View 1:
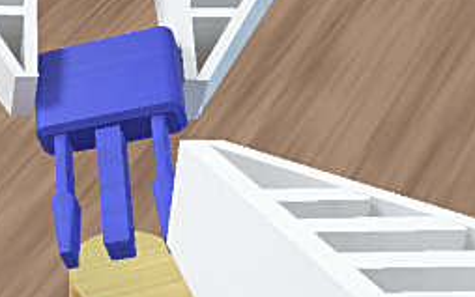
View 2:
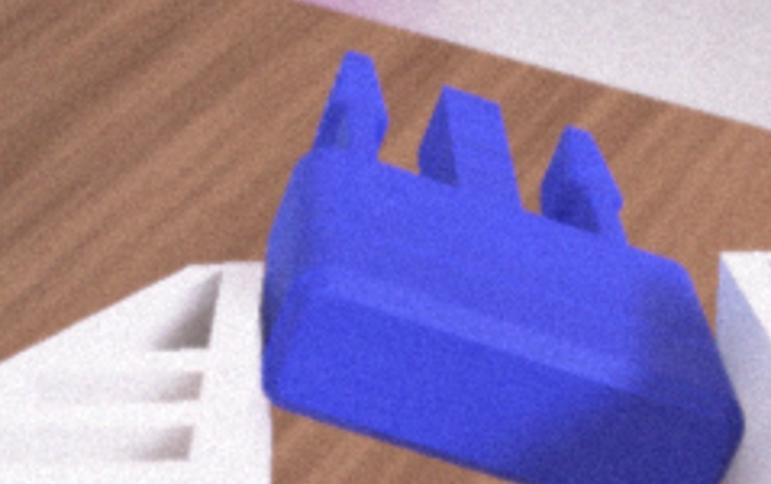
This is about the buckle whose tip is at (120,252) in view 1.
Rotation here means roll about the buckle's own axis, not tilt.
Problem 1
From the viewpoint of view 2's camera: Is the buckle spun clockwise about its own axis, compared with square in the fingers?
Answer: Yes
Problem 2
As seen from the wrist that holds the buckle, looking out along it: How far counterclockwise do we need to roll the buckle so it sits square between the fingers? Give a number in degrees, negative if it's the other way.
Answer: 21
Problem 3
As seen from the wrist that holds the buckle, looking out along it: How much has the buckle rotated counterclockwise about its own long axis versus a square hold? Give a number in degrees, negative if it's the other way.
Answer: -21
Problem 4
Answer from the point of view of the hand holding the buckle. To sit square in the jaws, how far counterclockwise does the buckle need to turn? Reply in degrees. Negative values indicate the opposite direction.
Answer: 21
